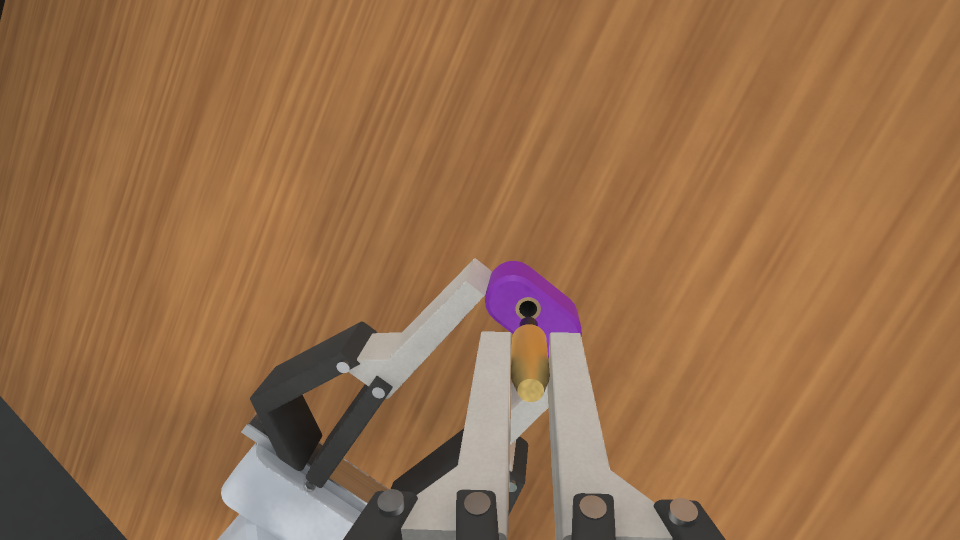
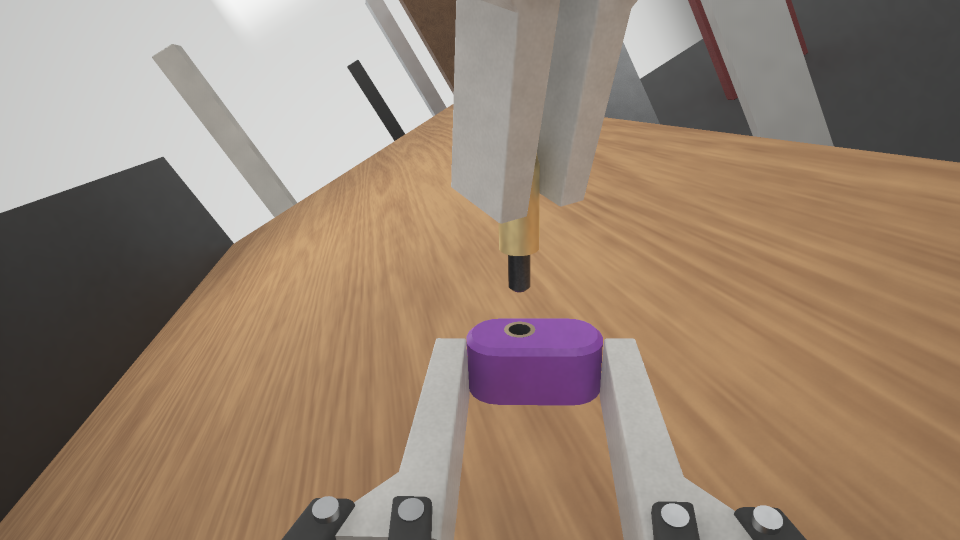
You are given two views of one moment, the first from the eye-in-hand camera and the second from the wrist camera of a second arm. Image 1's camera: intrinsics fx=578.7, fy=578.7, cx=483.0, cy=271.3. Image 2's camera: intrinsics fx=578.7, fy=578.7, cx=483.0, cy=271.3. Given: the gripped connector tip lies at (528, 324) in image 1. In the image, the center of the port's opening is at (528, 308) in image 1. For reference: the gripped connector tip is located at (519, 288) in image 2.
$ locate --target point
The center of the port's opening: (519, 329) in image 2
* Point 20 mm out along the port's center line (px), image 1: (529, 336)
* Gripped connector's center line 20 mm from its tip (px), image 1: (529, 354)
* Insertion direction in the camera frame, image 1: [0.06, -0.33, 0.94]
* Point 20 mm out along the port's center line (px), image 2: (519, 258)
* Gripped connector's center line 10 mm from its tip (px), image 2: (519, 252)
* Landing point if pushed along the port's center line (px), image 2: (519, 329)
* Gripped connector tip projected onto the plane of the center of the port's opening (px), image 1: (528, 308)
